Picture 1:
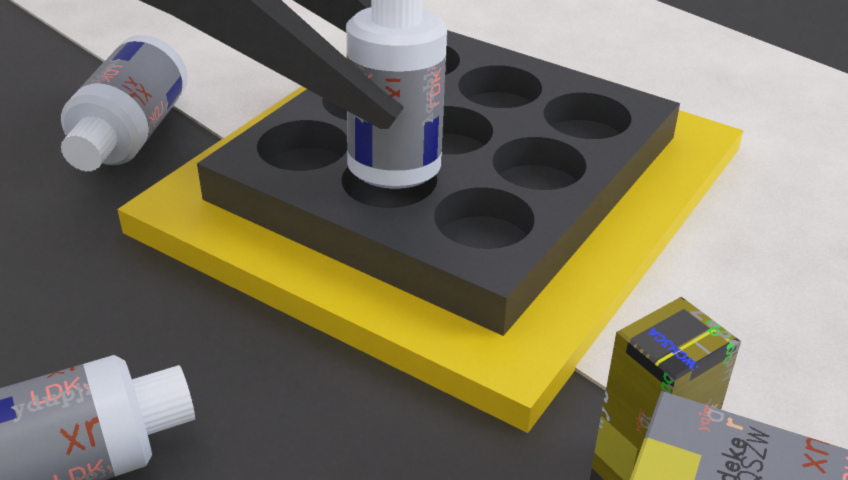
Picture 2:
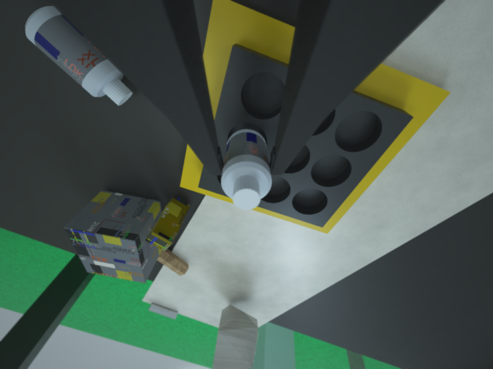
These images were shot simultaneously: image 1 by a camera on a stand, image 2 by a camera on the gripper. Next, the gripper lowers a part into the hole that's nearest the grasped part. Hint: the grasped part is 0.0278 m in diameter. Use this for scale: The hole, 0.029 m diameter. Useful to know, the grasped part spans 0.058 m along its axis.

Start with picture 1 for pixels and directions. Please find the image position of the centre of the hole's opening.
(389, 179)
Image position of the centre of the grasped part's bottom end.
(394, 168)
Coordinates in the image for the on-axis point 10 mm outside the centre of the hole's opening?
(389, 151)
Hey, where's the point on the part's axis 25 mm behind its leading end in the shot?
(395, 91)
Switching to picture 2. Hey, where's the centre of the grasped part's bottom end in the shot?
(246, 146)
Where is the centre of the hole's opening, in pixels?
(247, 142)
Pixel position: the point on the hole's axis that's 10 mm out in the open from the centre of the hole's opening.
(245, 148)
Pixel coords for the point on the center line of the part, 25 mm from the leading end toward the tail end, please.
(246, 164)
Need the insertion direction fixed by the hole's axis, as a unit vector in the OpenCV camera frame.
[0.11, -0.59, 0.80]
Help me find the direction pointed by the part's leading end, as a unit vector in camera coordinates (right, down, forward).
[0.00, -0.59, 0.81]
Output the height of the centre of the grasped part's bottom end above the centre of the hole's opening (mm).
4
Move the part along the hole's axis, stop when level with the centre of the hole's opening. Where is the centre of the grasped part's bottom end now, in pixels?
(247, 144)
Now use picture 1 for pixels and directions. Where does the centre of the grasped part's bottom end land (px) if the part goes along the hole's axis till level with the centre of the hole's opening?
(394, 179)
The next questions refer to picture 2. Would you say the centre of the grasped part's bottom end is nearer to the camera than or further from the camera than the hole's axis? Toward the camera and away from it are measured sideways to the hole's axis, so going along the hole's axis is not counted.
further
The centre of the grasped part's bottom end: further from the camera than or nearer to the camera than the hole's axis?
further
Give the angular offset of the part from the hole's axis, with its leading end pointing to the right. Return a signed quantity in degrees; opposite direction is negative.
-6
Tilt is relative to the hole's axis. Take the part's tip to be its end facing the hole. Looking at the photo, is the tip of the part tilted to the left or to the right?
To the left.
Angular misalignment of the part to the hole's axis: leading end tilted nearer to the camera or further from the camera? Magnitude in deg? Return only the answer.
2 degrees further
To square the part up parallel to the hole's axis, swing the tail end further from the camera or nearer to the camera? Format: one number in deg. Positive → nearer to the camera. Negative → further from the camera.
-2
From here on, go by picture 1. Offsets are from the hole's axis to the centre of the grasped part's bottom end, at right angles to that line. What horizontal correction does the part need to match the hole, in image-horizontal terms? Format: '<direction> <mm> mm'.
left 1 mm
